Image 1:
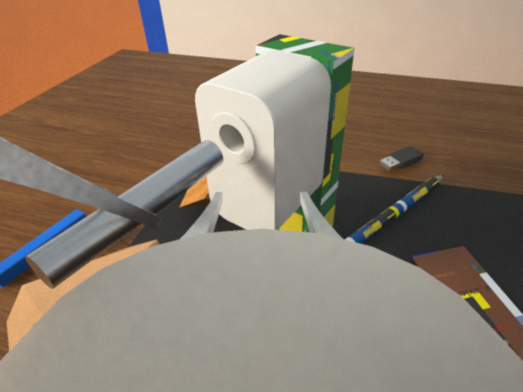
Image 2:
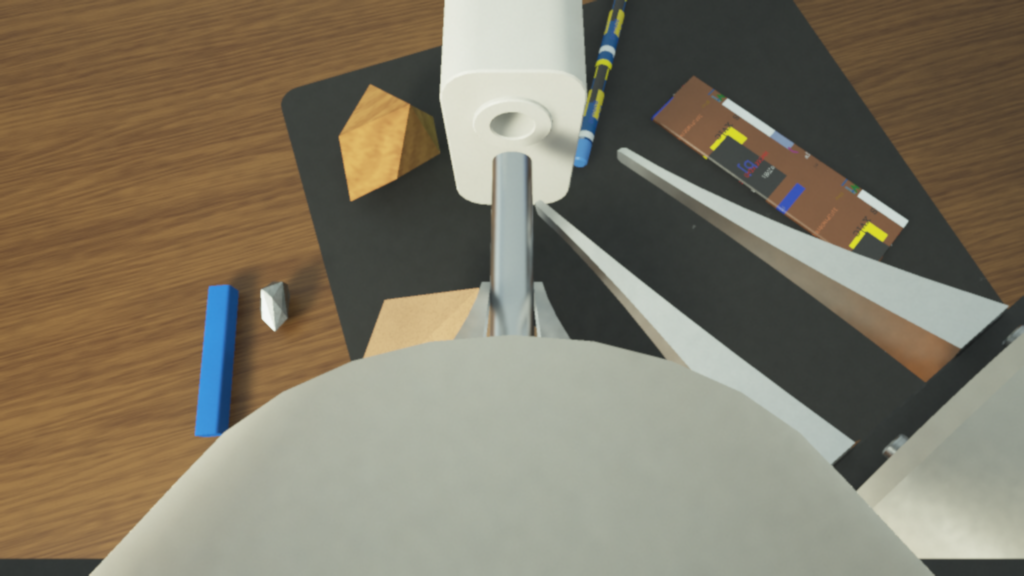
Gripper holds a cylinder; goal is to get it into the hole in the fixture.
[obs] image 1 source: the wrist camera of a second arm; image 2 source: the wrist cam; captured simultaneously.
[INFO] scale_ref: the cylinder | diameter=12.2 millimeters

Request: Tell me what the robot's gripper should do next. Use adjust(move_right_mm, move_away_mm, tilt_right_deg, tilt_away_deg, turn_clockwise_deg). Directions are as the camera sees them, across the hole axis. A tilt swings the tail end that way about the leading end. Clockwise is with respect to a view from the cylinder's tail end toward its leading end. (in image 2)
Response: adjust(0.1, -0.3, 0, 0, 0)
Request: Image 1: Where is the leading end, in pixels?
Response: (212,153)
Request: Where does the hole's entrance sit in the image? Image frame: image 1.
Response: (231,139)
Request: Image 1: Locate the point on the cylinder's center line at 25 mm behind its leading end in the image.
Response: (167,184)
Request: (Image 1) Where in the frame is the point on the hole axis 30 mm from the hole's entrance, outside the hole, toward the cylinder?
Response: (182,173)
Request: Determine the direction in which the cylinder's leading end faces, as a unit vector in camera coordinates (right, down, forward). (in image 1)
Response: [0.58, -0.53, 0.62]
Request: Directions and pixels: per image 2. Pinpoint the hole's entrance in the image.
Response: (512,126)
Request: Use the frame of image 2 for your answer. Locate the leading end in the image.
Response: (512,162)
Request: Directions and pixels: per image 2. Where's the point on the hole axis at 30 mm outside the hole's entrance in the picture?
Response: (512,213)
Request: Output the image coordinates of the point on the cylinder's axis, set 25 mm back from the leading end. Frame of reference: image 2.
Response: (512,238)
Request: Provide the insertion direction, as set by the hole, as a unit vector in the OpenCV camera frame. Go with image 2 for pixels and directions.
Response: [0.00, -0.94, 0.33]
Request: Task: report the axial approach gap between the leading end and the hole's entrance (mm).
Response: 13
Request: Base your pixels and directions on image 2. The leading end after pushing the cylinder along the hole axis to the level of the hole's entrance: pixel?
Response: (512,127)
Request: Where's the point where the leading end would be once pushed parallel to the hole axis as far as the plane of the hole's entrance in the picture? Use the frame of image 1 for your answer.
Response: (231,139)
